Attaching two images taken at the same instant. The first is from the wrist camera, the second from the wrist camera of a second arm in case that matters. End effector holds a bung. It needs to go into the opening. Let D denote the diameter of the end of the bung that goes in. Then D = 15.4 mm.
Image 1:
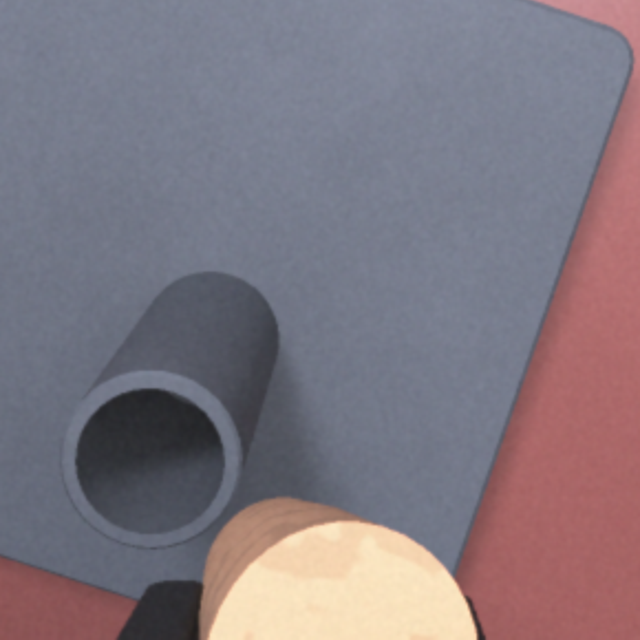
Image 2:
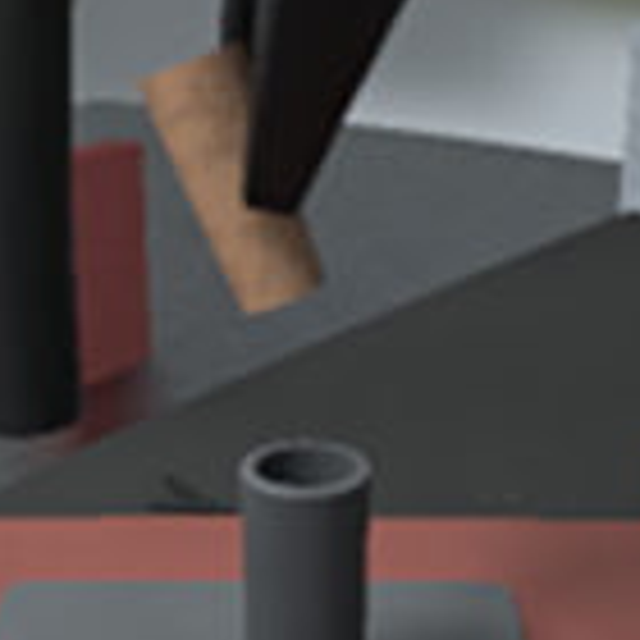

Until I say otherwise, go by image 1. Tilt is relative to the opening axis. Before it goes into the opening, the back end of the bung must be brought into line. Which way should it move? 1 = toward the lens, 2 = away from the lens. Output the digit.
2
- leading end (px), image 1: (280, 578)
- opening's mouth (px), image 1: (150, 461)
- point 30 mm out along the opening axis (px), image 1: (78, 607)
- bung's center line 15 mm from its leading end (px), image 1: (299, 606)
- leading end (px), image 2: (284, 294)
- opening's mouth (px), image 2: (305, 466)
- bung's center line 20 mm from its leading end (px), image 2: (235, 174)
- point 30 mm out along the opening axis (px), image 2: (306, 270)
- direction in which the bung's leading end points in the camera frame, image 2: [0.35, 0.84, 0.42]
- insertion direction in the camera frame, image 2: [-0.01, 0.86, 0.50]
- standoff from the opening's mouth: 22 mm
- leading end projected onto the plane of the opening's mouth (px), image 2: (284, 426)
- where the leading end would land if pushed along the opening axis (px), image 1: (299, 476)

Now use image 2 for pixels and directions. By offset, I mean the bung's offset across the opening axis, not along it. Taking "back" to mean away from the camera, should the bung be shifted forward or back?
forward

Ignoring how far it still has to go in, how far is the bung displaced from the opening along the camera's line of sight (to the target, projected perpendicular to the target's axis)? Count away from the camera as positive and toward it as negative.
+15 mm
